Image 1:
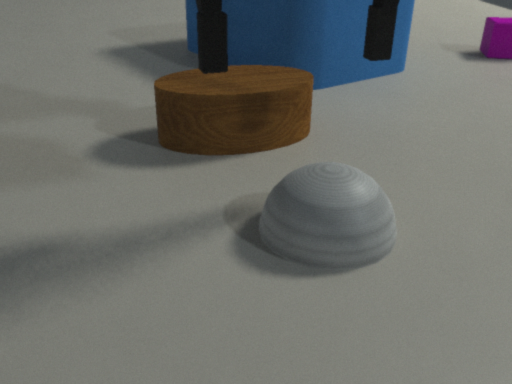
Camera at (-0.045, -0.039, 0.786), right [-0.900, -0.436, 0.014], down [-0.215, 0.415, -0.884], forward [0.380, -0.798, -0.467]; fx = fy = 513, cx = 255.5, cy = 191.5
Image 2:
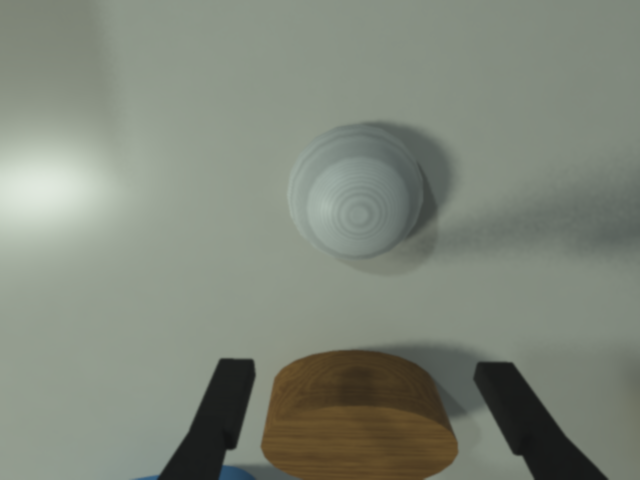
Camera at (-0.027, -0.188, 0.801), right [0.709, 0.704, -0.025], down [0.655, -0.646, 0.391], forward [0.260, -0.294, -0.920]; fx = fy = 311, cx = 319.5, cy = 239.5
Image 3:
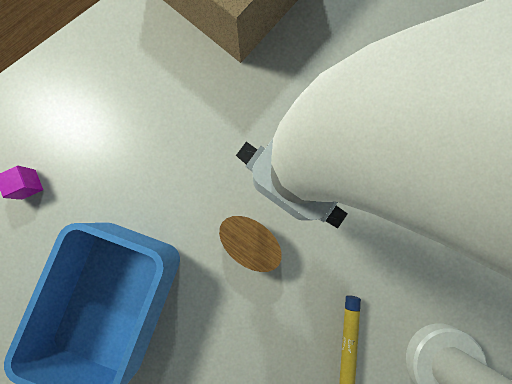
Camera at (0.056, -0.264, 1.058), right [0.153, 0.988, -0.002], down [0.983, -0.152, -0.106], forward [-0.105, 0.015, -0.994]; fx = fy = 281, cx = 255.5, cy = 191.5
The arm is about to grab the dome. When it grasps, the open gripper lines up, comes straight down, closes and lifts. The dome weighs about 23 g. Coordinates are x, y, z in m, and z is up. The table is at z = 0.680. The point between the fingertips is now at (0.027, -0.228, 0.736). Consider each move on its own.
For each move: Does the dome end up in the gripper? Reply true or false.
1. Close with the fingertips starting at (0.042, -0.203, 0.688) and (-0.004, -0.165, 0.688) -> false
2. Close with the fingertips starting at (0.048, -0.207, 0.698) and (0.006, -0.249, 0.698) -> false
